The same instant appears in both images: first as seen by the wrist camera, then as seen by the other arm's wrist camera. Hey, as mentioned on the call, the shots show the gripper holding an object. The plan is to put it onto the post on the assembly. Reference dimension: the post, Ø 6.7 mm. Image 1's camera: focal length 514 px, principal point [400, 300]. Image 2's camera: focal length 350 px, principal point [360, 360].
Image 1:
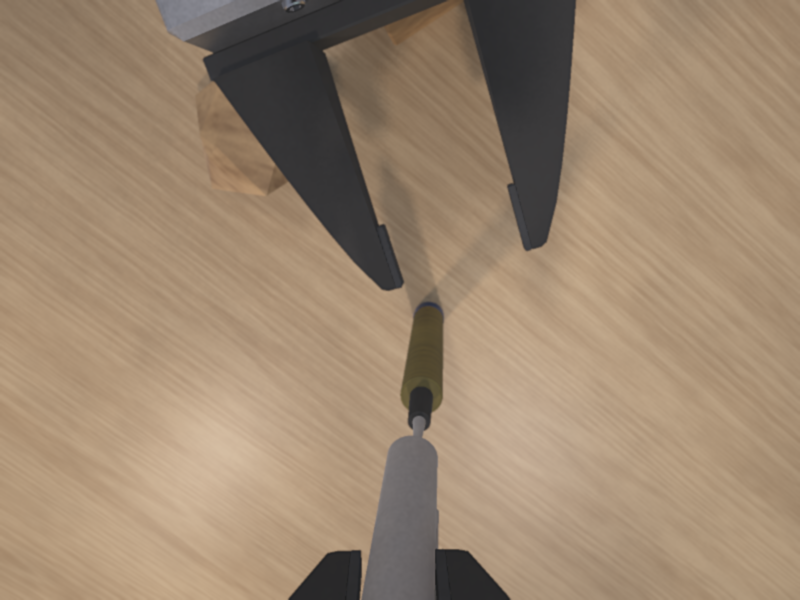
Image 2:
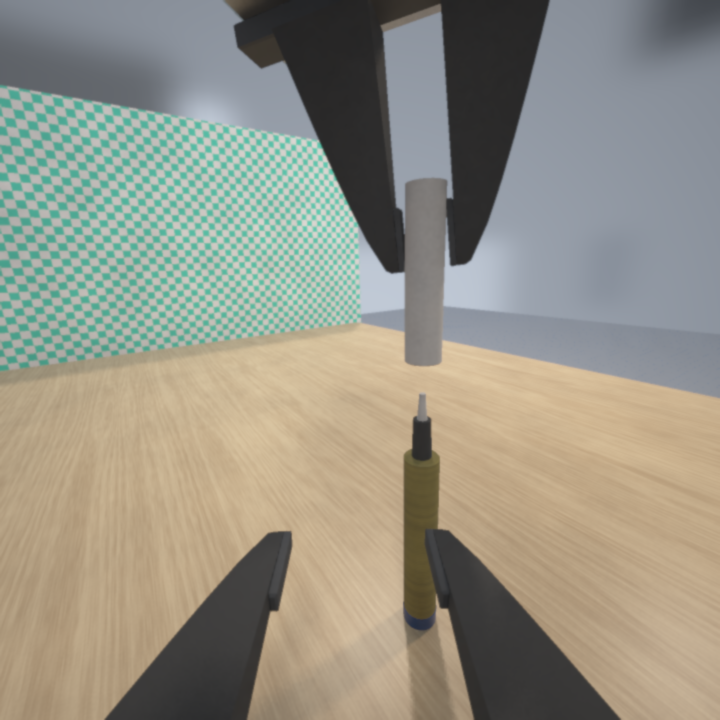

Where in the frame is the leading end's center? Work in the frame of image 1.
[412, 456]

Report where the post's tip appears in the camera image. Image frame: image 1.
[417, 441]

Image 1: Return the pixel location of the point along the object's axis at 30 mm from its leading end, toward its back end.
[401, 566]

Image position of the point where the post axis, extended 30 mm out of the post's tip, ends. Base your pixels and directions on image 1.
[409, 531]

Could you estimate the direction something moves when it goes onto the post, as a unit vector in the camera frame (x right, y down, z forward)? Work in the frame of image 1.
[0.08, -0.30, 0.95]

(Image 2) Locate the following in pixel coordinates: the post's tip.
[422, 393]

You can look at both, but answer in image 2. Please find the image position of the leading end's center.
[422, 361]

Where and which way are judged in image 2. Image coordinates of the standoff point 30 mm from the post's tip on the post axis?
[423, 298]

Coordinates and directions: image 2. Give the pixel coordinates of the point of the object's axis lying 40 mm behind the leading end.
[425, 220]

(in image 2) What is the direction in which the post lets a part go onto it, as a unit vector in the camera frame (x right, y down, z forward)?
[0.03, 0.96, 0.26]

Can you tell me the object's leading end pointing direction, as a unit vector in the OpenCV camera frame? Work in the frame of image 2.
[0.03, 0.97, 0.25]

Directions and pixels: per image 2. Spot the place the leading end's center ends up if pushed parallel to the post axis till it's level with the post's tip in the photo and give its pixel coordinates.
[422, 397]

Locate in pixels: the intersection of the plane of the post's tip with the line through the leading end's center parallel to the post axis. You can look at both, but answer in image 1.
[415, 428]

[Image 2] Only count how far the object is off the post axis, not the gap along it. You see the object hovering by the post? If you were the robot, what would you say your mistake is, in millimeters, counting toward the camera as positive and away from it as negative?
+4 mm

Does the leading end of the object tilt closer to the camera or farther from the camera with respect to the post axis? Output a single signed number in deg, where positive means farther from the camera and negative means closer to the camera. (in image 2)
-0.7
